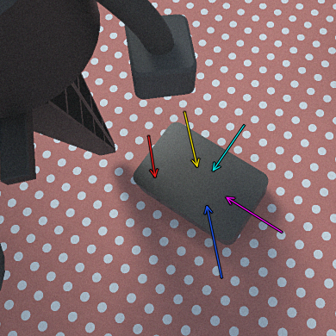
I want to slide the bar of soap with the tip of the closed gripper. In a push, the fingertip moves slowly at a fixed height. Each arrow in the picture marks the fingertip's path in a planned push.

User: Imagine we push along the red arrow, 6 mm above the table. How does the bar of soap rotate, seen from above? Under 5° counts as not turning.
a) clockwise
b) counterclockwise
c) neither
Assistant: b
